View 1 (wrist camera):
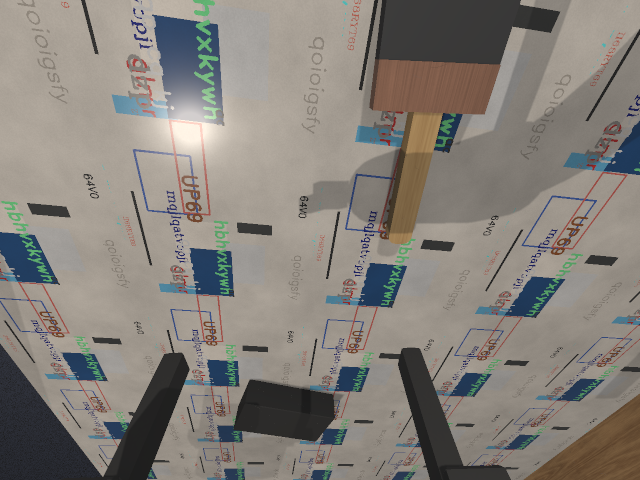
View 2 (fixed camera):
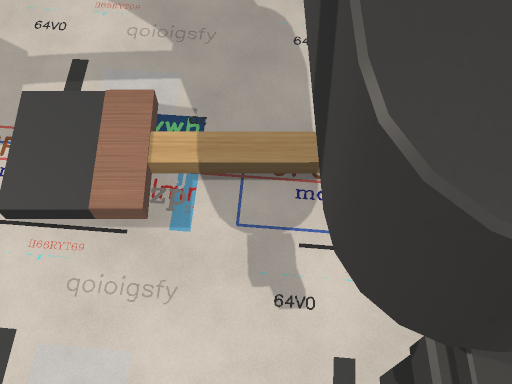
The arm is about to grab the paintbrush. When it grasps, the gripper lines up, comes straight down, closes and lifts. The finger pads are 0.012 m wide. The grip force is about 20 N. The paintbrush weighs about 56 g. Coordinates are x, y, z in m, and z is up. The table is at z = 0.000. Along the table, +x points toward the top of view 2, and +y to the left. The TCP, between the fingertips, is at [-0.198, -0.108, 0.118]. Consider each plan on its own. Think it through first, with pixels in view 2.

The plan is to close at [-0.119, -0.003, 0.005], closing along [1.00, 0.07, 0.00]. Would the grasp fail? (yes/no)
Open fingertips: [121, 77] and [115, 239]
Their height above the table: 0.005 m
Way in: clear.
The fingers overlap it by 0.008 m from their tips.
Width at the pads: 0.069 m
Once gripped, the pads press on it about 5° from head-on.
Weight: about 56 g
Center of mass: [133, 152], 0.008 m horizontally from the middle of where it's gripped
The pads can hold that.
Answer: no

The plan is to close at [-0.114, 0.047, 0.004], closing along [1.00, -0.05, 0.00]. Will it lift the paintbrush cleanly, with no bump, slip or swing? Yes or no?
Open fingertips: [3, 229] and [44, 70]
Their height above the table: 0.004 m
Way in: clear.
The fingers overlap it by 0.008 m from their tips.
Width at the pads: 0.068 m
Once gripped, the pads press on it head-on.
Weight: about 56 g
Center of mass: [133, 152], 0.059 m horizontally from the middle of where it's gripped
The pads can hold that.
Answer: Yes

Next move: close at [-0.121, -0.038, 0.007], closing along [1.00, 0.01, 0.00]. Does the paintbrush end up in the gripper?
Open fingertips: [190, 77] and [182, 241]
Their height above the table: 0.007 m
Way in: clear.
The fingers overlap it by 0.005 m from their tips.
Width at the pads: 0.017 m
Once gripped, the pads press on it head-on.
Weight: about 56 g
Center of mass: [133, 152], 0.027 m horizontally from the middle of where it's gripped
The pads can hold that.
Answer: Yes.

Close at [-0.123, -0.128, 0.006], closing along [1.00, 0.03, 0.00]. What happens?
Open fingertips: [352, 80] and [374, 244]
Their height above the table: 0.006 m
Way in: clear.
Between the pads: nothing. They close 0.006 m to the side of it.
Answer: The fingers miss it, and close on air.

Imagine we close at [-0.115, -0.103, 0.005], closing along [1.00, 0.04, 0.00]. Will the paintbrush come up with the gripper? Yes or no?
Open fingertips: [305, 69] and [321, 229]
Their height above the table: 0.005 m
Way in: clear.
The fingers overlap it by 0.007 m from their tips.
Width at the pads: 0.017 m
Once gripped, the pads press on it head-on.
Weight: about 56 g
Center of mass: [133, 152], 0.093 m horizontally from the middle of where it's gripped
The pads can hold that.
Answer: Yes
